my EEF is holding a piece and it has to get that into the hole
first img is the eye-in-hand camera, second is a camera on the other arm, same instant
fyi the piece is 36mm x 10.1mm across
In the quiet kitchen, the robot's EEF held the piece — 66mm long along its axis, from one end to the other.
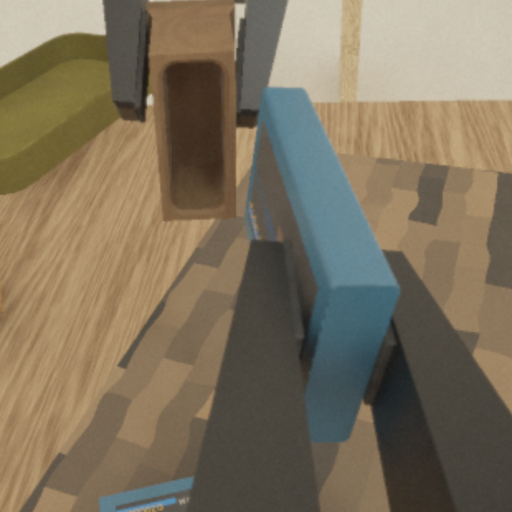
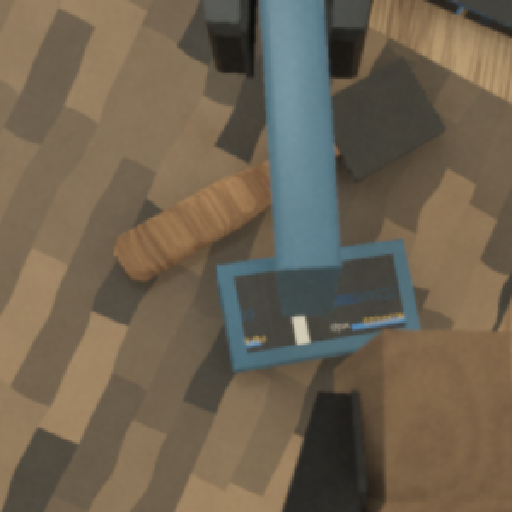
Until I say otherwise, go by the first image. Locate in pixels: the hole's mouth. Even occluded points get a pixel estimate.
(196, 143)
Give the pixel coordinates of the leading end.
(273, 160)
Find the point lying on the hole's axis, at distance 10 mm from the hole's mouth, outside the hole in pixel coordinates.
(196, 164)
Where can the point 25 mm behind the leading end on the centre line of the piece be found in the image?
(293, 221)
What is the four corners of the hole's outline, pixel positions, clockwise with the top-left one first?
(161, 65), (224, 62), (226, 210), (172, 212)
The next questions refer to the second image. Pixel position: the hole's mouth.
(407, 353)
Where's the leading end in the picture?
(307, 295)
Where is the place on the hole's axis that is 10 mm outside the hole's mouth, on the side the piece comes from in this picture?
(406, 298)
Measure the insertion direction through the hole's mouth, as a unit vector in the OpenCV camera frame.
[0.01, 1.00, -0.05]
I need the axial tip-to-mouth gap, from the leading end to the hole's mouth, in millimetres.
10.0
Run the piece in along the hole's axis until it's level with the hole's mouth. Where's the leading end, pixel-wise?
(308, 352)
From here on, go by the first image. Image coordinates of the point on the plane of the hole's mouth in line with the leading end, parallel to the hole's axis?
(269, 139)
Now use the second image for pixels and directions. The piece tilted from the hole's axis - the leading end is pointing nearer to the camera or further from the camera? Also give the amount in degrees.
0°
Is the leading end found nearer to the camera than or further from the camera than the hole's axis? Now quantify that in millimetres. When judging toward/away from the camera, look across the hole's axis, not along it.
3.8 mm nearer
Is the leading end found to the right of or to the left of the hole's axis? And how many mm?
17.4 mm left
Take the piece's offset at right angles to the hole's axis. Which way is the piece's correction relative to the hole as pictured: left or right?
Right
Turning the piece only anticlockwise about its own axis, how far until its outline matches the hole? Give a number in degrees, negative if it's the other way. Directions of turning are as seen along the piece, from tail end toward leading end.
6
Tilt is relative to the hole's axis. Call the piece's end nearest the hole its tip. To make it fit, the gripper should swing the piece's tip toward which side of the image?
Left
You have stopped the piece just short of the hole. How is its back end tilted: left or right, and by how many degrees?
Left, 3°
